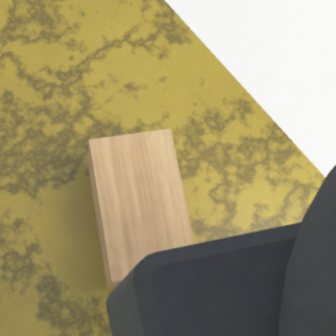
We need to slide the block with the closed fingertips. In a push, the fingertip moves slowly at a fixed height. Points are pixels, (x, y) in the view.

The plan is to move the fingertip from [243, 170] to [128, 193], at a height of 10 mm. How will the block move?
It slides, and turns counterclockwise by about 35° (seen from above).
